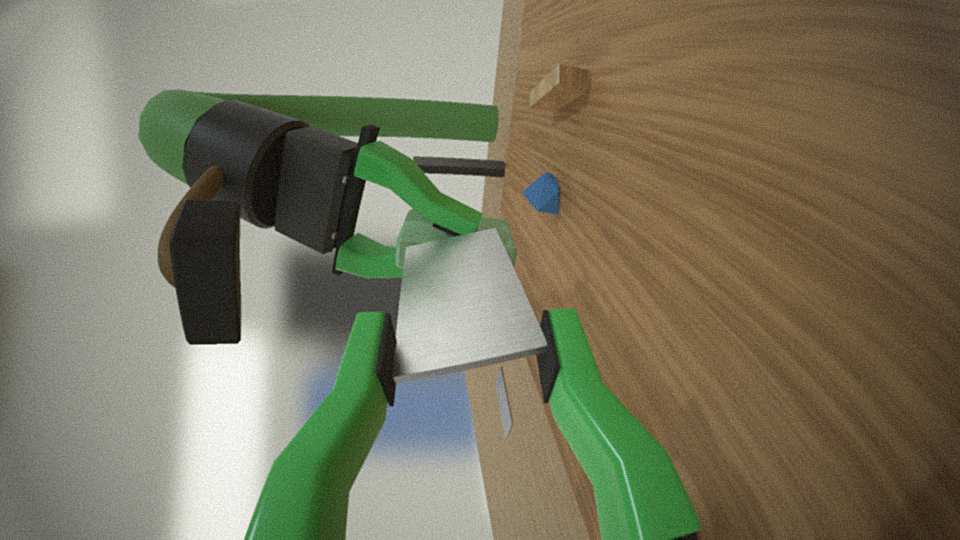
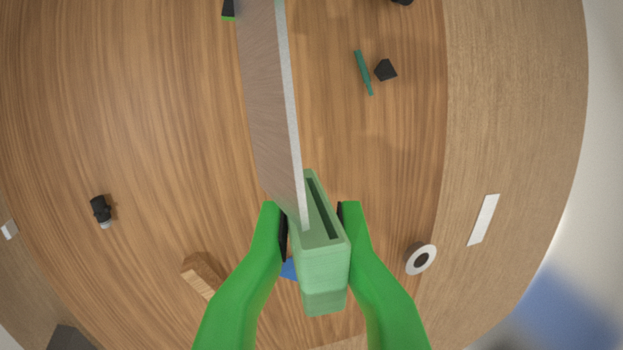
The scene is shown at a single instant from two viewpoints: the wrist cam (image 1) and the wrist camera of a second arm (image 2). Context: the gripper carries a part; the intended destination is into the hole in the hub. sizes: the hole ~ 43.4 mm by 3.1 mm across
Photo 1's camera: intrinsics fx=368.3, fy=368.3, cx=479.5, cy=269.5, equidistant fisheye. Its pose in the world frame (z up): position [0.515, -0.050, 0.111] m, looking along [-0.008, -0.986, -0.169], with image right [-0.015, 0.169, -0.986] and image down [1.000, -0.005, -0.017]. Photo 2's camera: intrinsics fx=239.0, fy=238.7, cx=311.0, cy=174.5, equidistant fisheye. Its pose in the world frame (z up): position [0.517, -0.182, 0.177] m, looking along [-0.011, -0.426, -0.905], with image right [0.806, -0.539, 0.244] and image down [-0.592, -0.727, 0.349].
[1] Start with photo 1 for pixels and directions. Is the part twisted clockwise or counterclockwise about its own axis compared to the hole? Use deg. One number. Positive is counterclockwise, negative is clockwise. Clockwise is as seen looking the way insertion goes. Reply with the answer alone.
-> +18

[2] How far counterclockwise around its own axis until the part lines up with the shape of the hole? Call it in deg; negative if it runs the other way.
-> -18

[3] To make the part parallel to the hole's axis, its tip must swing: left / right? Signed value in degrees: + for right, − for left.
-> +5

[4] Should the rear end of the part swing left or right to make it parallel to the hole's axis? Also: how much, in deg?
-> 5 deg left

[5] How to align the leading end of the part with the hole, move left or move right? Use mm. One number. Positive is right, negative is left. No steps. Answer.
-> -0.6

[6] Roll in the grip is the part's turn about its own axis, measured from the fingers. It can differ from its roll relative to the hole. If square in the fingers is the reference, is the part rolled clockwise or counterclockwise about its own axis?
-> Counterclockwise

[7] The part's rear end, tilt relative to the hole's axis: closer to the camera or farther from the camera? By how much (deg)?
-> 1 deg closer

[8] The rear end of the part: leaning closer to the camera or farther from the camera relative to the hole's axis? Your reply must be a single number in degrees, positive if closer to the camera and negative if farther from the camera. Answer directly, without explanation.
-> +1

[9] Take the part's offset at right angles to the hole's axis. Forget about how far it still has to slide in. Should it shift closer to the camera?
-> No

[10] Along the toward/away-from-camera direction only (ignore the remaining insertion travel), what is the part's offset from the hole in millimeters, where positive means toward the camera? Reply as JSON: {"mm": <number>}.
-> {"mm": 15.4}

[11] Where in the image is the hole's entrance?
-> (447, 266)

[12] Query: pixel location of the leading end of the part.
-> (451, 239)

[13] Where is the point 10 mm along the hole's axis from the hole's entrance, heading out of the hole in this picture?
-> (446, 276)

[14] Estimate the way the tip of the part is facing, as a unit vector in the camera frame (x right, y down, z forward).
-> [-0.13, -0.46, 0.88]

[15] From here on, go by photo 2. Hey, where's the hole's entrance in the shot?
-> (319, 202)

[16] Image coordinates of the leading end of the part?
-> (279, 203)

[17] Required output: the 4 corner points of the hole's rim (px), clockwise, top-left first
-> (305, 177), (311, 176), (338, 238), (329, 239)

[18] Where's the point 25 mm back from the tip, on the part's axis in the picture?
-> (269, 141)

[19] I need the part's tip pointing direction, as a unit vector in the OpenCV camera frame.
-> [0.10, 0.91, 0.39]

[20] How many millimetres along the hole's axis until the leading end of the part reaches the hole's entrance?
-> 2.2 mm

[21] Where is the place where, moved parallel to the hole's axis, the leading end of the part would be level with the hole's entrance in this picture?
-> (280, 208)

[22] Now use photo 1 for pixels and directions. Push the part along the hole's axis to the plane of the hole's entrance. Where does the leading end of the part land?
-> (451, 238)

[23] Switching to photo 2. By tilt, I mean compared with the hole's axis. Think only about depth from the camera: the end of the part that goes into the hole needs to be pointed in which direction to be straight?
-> Away from the camera

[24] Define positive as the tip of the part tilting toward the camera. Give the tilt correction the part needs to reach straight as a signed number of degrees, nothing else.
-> -5
